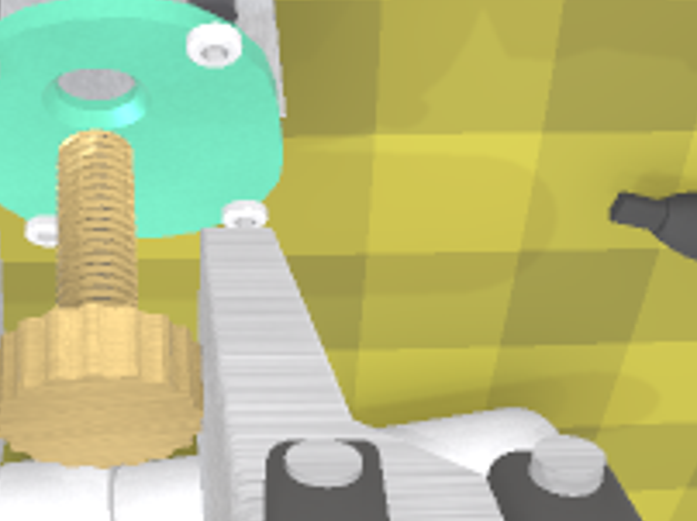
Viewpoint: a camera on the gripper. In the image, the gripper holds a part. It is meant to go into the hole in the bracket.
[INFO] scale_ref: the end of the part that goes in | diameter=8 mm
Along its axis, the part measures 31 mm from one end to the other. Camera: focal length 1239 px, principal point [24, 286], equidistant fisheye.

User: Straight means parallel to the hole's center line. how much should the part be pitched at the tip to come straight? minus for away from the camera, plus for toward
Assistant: +7.0°
